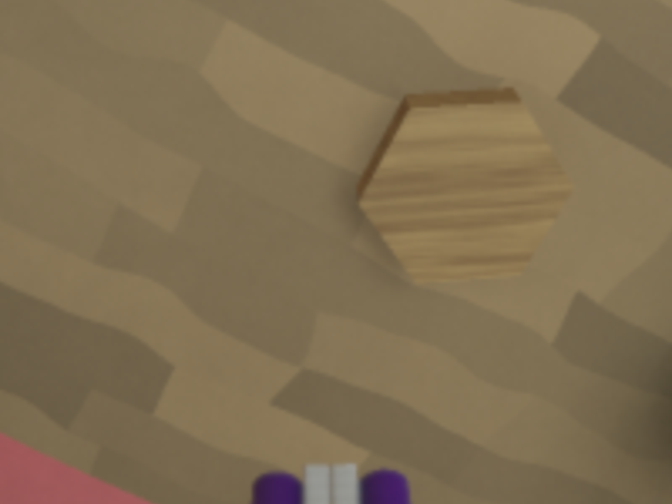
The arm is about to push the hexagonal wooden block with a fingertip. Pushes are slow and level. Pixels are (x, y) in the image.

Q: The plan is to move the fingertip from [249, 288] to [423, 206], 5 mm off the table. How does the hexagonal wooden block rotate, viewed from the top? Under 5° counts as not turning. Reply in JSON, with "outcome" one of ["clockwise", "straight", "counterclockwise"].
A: {"outcome": "straight"}
